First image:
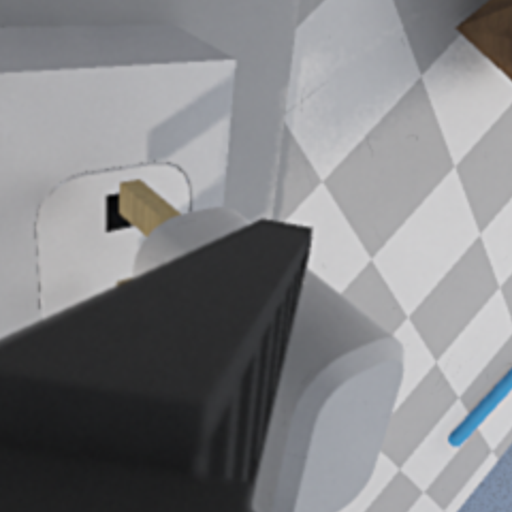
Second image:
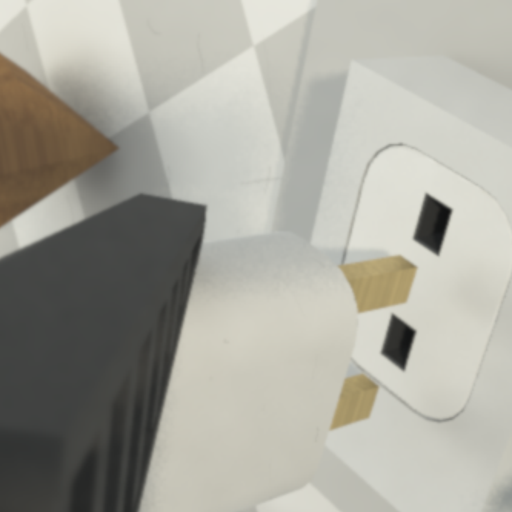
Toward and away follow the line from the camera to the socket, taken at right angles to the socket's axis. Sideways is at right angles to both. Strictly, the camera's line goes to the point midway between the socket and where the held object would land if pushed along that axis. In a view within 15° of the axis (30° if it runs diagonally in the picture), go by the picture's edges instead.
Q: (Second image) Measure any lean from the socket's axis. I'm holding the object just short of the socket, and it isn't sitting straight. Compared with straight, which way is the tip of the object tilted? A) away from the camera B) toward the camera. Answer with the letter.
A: A
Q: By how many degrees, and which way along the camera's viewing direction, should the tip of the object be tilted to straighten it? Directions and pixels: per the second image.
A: 2° toward the camera
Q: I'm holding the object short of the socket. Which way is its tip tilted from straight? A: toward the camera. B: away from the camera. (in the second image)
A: B
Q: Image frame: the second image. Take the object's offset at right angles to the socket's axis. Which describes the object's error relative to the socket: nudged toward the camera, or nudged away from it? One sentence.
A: It's nudged away from the camera.
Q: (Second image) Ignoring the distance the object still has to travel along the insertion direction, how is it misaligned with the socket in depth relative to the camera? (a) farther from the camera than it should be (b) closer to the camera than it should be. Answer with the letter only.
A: a
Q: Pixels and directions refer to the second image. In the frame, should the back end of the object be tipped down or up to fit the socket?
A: down
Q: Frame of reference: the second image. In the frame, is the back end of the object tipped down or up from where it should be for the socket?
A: up
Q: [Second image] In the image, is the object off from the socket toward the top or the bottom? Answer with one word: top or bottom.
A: bottom
